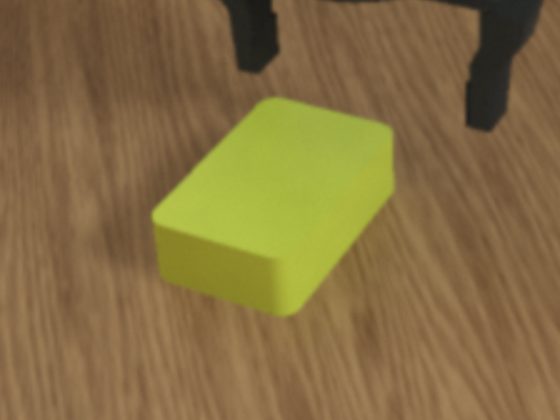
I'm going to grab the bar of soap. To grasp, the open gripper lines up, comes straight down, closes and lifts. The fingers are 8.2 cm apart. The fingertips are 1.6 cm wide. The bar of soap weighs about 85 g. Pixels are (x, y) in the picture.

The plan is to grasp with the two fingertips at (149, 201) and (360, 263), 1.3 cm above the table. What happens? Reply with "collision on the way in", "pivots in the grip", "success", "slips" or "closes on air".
success
